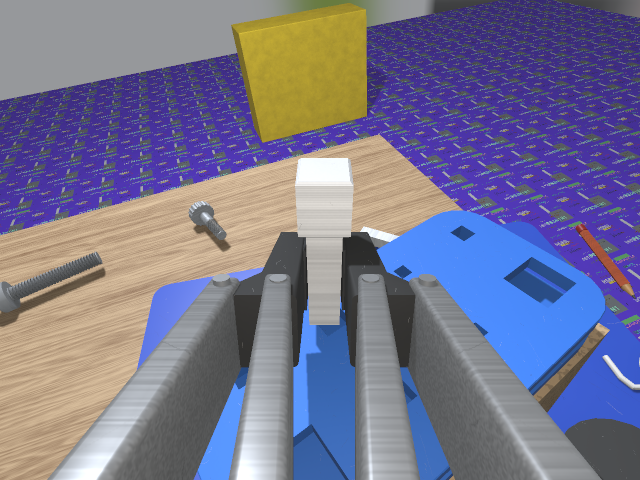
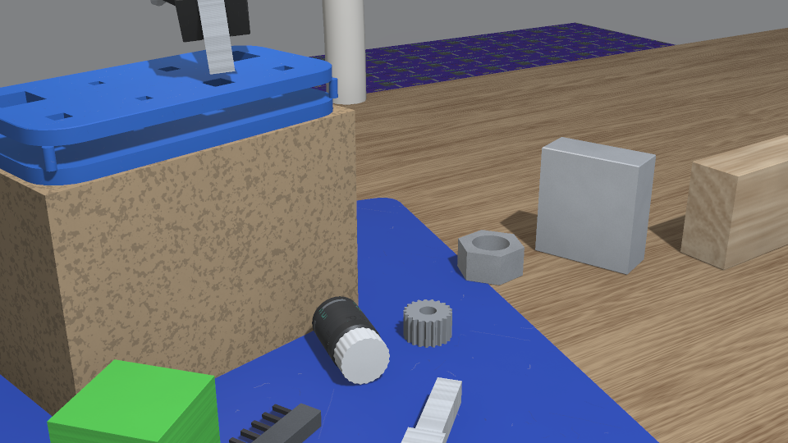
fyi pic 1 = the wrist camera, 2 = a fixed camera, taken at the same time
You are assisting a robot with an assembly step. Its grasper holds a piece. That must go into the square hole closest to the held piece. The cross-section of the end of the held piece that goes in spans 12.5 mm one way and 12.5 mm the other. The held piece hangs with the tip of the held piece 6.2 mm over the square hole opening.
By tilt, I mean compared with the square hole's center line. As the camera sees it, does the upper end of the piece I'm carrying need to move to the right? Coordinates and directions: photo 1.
No
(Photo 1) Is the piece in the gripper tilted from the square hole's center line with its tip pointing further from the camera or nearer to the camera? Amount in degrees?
4° nearer
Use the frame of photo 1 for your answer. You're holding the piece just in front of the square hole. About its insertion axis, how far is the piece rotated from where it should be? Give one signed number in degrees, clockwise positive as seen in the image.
+35°
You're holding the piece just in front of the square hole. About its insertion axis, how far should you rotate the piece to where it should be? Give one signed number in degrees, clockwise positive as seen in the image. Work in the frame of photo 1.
-35°
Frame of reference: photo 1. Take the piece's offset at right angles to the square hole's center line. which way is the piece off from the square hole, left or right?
left
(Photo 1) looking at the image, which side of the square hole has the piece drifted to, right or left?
left
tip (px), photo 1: (324, 313)
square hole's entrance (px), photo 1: (331, 318)
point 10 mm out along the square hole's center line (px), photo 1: (329, 304)
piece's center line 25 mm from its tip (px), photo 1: (324, 270)
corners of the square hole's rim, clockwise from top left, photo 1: (311, 316), (334, 301), (351, 319), (327, 335)
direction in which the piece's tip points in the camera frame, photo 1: [0.00, 0.78, 0.62]
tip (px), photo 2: (222, 69)
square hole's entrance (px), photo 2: (218, 82)
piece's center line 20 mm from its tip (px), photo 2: (215, 30)
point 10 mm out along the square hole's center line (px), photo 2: (216, 62)
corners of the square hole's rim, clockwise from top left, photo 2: (199, 82), (220, 78), (236, 82), (215, 86)
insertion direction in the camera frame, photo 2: [0.00, 0.92, 0.38]
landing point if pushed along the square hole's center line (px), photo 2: (222, 81)
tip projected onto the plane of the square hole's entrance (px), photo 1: (325, 321)
